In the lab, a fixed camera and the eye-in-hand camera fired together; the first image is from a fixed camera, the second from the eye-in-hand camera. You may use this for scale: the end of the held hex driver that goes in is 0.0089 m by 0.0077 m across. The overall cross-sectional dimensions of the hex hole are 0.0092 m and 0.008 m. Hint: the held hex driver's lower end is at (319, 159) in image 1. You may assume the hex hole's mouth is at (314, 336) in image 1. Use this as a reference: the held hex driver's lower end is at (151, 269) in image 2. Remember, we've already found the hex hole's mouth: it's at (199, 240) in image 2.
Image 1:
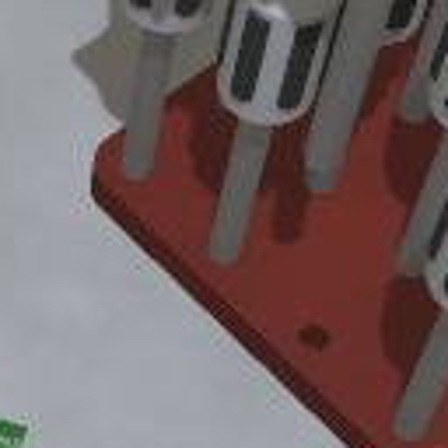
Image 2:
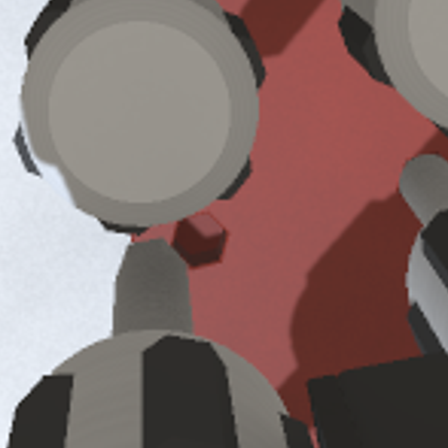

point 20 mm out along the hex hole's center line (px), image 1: (328, 295)
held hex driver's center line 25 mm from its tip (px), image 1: (340, 91)
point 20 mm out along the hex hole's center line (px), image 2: (203, 267)
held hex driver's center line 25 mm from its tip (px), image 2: (152, 316)
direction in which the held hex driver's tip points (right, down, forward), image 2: [-0.04, -0.29, 0.96]
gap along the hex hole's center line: 69.6 mm
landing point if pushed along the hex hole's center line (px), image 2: (149, 176)
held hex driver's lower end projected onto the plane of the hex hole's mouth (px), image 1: (270, 318)
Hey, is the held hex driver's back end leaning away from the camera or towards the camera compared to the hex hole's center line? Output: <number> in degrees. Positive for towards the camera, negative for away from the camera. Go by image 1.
0
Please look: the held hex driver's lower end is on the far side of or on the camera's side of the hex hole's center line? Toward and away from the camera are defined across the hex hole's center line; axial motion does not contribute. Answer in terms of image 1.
far side
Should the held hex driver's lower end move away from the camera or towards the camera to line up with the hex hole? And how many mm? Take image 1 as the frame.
1.8 mm towards
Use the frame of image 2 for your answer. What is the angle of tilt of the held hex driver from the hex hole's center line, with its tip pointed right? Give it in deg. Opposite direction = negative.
0
